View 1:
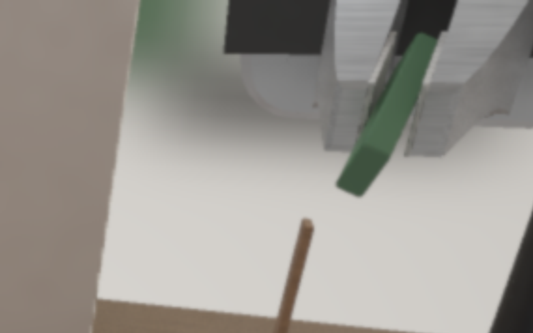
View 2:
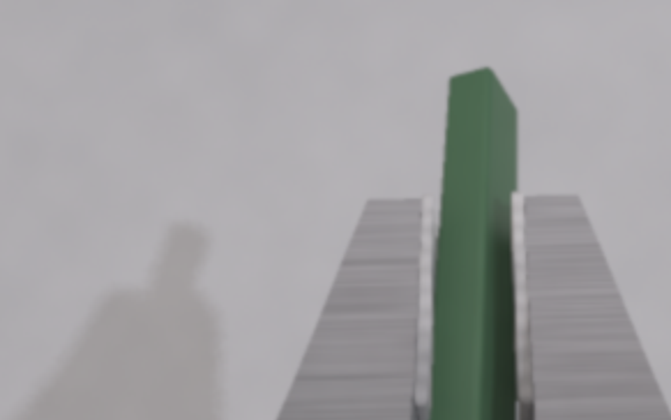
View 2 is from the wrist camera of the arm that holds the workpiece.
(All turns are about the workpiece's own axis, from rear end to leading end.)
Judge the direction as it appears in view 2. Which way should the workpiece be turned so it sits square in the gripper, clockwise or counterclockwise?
clockwise
